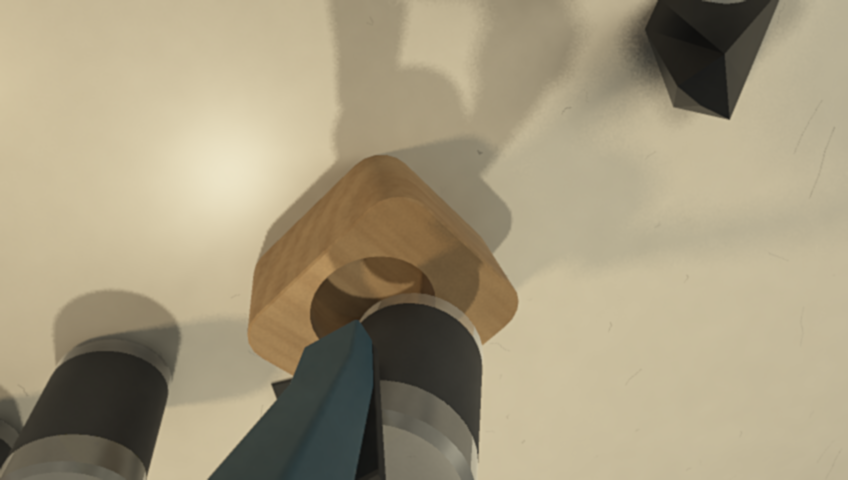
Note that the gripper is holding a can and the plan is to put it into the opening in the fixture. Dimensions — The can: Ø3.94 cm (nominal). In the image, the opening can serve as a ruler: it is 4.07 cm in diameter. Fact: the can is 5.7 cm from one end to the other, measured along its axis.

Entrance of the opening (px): (374, 310)
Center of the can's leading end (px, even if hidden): (417, 349)
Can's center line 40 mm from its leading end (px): (393, 439)
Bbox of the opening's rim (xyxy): [310, 256, 435, 358]
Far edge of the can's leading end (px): (426, 398)
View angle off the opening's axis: 38°
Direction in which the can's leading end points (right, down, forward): [0.13, -0.33, 0.93]
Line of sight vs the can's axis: 32°
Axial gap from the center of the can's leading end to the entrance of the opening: 16.1 mm
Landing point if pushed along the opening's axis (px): (407, 316)

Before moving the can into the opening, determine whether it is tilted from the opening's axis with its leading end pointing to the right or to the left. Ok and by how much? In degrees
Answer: Right, 18°

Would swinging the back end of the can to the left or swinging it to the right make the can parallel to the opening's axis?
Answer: Right

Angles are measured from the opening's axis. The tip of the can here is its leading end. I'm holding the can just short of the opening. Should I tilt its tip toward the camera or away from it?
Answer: Toward the camera.

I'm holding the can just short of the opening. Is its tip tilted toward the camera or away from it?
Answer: Away from the camera.

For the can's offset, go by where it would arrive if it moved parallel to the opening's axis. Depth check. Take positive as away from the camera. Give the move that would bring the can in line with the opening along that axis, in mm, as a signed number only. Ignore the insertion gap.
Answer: -6.2

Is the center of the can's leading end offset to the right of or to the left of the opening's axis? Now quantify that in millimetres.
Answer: Right, 9.9 mm
